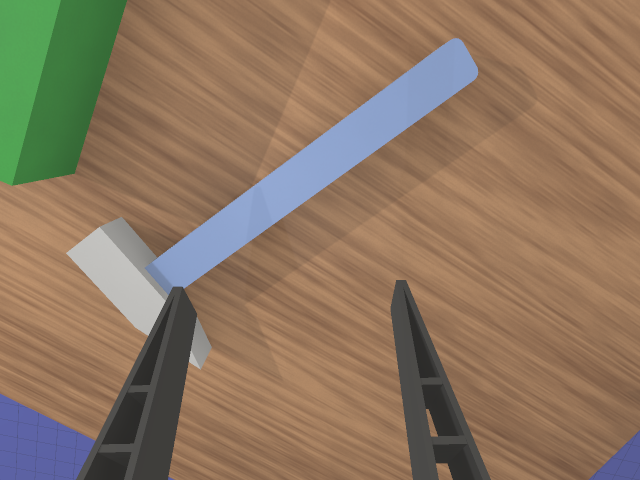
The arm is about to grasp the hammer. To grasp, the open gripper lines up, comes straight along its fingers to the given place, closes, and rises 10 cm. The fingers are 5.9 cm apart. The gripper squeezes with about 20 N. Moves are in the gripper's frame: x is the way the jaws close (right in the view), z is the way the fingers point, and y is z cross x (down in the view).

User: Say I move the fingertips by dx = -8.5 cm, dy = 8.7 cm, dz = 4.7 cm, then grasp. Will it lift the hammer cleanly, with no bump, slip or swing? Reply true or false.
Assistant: true
